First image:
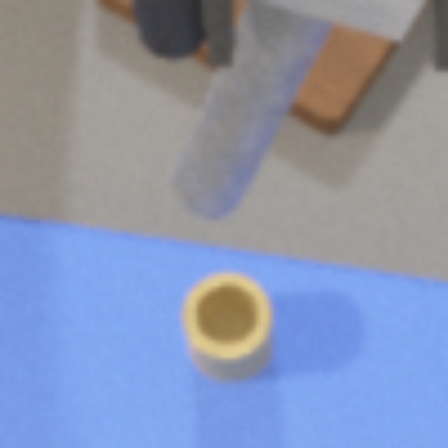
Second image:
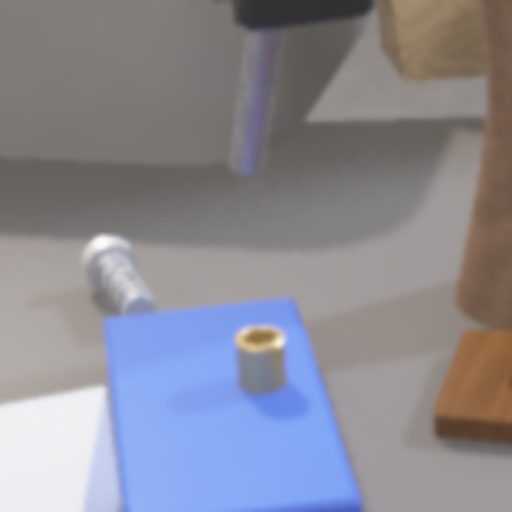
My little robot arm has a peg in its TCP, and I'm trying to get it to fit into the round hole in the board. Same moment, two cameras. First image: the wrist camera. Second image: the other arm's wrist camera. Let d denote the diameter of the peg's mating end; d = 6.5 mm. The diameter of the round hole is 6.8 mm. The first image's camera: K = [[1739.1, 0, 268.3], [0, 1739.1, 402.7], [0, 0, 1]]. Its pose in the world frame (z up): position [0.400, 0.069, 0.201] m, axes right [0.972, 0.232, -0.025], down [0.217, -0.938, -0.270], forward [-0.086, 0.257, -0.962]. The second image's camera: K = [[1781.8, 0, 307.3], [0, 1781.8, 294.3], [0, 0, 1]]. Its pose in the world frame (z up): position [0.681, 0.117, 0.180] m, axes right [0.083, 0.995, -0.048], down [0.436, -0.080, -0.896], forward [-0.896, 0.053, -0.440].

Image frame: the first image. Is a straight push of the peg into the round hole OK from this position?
Not yet. Tilt the peg's upper end 17° left and 4° towards the camera, pivoting on its tip. Then push it straight in.
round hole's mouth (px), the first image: [227, 313]
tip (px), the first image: [207, 186]
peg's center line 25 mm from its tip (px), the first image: [281, 30]
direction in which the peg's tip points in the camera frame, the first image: [-0.25, 0.36, 0.90]
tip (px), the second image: [247, 164]
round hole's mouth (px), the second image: [259, 336]
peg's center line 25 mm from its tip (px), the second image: [263, 48]
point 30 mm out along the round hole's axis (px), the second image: [249, 192]
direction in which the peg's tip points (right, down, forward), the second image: [-0.14, 0.76, 0.63]
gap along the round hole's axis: 35.5 mm
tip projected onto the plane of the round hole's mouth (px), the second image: [258, 336]
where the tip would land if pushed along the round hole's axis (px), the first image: [227, 314]
